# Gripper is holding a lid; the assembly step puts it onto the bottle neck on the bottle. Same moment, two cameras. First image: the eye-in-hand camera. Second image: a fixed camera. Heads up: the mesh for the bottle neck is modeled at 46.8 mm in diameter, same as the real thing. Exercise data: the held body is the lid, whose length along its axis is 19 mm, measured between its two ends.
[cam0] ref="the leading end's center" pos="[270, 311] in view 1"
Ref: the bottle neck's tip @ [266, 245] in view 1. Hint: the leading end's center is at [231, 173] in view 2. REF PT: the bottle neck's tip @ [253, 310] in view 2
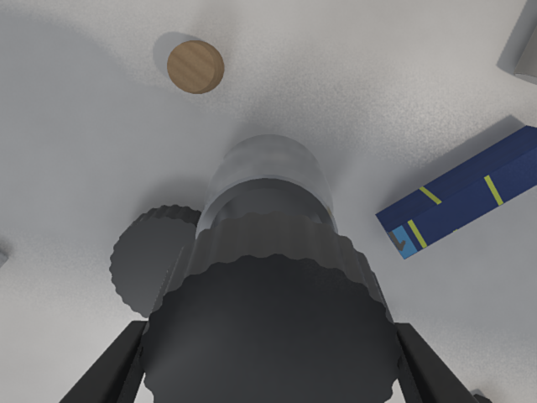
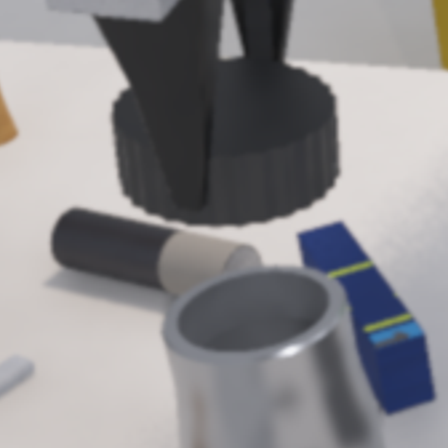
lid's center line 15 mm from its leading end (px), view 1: [270, 354]
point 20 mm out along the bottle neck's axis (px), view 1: [265, 272]
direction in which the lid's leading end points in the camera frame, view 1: [0.01, -0.39, 0.92]
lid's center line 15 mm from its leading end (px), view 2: [226, 119]
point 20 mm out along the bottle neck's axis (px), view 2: [239, 243]
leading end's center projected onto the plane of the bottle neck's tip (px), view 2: [259, 307]
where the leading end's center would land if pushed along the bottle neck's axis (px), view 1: [271, 248]
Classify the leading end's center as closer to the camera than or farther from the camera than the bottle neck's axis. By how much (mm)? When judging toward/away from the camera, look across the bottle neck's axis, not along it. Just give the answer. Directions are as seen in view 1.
farther, 1.1 mm
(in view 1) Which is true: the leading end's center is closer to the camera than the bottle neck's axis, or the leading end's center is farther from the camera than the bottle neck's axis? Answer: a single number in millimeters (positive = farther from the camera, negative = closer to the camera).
1.1
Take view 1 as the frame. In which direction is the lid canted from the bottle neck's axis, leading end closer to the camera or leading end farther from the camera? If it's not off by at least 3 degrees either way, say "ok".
closer
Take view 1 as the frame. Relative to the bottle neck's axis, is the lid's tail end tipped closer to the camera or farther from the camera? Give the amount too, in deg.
farther, 6 degrees
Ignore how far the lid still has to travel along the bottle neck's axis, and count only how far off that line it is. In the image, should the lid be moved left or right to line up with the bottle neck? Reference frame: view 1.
Left
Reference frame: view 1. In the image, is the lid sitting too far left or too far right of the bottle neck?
Right
